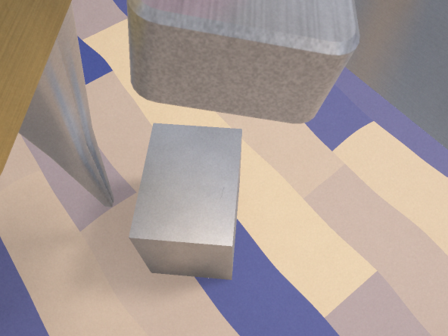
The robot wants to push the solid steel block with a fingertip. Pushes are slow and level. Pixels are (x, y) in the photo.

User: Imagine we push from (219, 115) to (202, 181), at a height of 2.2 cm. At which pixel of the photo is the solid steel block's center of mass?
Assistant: (194, 204)

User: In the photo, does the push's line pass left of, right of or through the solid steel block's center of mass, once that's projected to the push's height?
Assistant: Through it

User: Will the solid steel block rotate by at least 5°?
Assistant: No.
